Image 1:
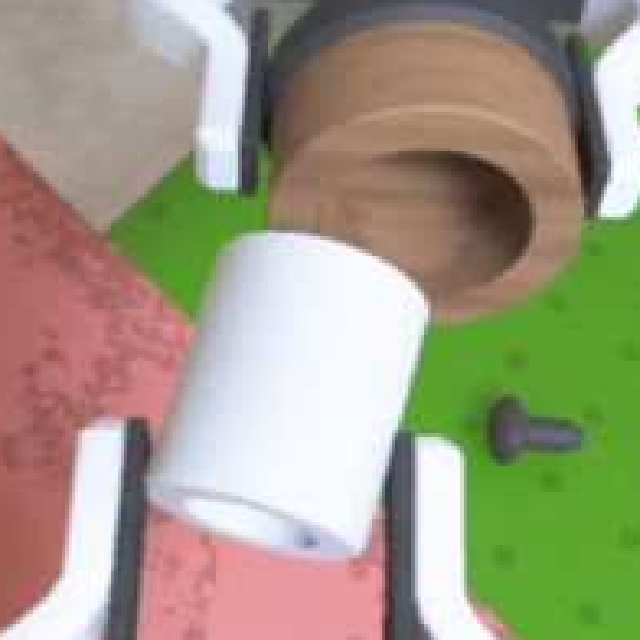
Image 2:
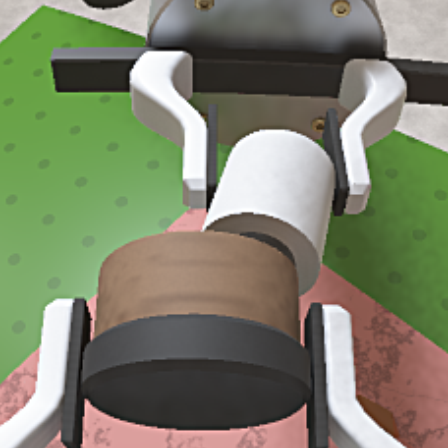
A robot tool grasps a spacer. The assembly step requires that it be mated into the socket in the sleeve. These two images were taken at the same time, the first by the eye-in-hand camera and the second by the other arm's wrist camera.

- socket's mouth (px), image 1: (425, 228)
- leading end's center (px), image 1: (322, 288)
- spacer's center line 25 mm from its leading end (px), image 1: (260, 490)
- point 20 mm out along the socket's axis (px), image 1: (432, 366)
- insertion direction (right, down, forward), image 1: [0.02, -0.83, 0.56]
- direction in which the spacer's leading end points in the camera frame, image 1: [0.27, -0.91, 0.31]
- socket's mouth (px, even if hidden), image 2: (198, 279)
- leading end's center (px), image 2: (257, 260)
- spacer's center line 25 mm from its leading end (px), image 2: (278, 183)
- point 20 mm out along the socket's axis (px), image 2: (200, 191)
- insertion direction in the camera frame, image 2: [-0.02, 0.90, -0.44]
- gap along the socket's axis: 6.6 mm
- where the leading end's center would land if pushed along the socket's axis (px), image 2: (258, 290)
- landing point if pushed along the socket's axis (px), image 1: (323, 245)
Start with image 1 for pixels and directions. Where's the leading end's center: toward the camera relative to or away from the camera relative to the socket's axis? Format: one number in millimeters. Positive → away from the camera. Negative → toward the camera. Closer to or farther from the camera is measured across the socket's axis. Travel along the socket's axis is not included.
2.9
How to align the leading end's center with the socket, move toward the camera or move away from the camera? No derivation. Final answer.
toward
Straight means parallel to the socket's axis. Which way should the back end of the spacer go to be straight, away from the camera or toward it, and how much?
Toward the camera, 15 degrees.
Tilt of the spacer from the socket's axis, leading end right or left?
right
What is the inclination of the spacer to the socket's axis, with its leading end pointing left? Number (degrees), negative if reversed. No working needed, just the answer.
-15
